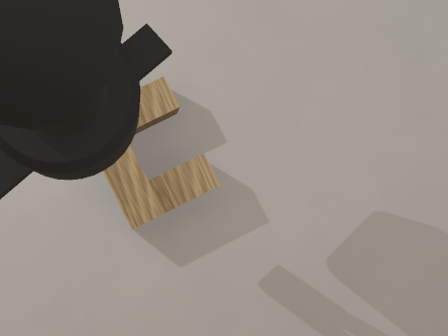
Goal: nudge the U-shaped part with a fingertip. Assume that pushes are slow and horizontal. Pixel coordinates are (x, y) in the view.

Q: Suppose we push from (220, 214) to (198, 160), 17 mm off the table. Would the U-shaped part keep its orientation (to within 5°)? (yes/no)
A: no
